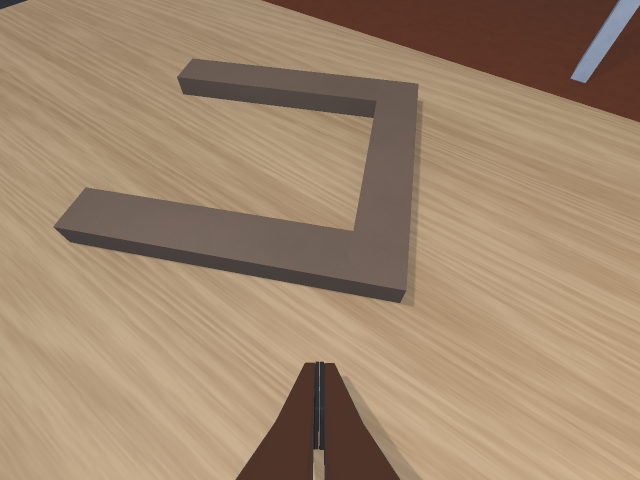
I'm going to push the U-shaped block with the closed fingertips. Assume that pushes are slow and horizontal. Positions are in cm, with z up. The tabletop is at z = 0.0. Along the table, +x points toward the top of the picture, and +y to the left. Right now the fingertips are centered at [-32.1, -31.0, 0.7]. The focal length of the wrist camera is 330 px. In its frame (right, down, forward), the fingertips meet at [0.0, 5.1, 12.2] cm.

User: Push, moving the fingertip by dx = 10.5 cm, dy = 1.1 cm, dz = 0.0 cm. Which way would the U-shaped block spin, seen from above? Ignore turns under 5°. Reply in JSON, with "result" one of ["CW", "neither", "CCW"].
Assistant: {"result": "neither"}

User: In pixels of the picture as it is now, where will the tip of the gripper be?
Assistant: [299, 175]

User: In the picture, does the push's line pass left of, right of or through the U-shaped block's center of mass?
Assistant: Through it
